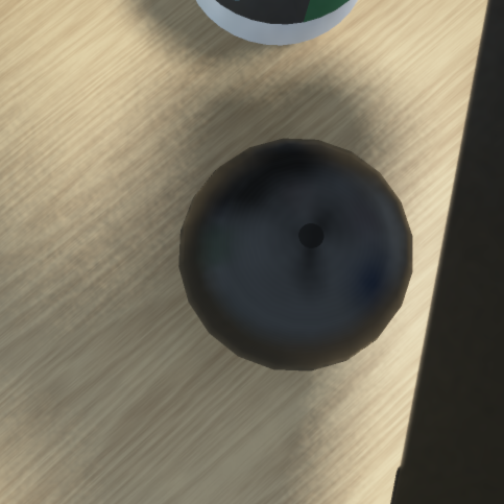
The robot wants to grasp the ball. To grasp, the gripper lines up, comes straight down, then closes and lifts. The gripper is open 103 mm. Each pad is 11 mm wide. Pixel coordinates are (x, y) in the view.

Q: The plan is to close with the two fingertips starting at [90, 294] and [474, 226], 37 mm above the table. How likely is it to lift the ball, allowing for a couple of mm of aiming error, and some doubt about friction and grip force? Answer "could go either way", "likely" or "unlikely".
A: likely
